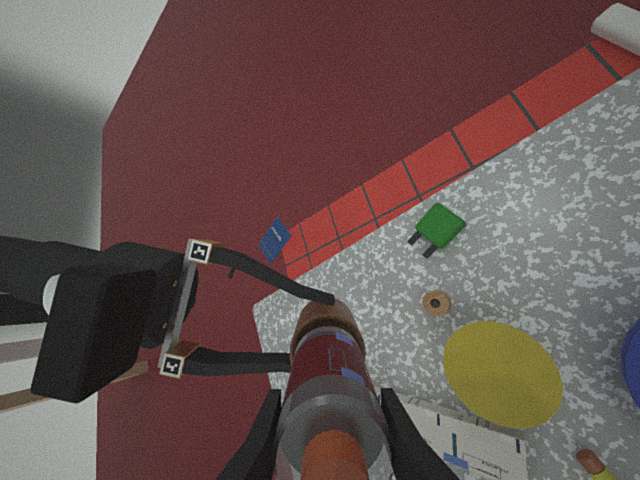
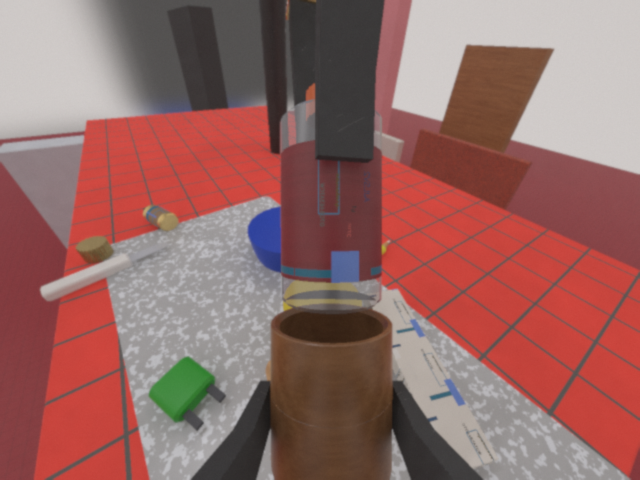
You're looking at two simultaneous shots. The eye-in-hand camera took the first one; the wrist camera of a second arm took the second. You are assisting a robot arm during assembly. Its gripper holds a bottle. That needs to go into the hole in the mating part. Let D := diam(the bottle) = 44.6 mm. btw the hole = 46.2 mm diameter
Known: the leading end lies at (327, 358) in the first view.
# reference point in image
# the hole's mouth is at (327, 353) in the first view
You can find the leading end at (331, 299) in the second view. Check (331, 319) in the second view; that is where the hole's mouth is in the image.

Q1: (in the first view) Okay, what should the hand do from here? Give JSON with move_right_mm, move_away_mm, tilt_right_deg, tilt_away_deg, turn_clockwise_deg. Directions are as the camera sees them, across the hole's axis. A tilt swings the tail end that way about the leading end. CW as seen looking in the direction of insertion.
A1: {"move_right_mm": 0.0, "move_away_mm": 0.0, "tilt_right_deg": 0, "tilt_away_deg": 0, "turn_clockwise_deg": 0}
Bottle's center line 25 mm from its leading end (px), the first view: (329, 378)
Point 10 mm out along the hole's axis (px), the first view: (328, 359)
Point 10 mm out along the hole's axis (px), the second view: (331, 297)
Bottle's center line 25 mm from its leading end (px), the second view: (331, 244)
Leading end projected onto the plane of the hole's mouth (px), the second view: (331, 319)
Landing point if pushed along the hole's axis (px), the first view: (327, 353)
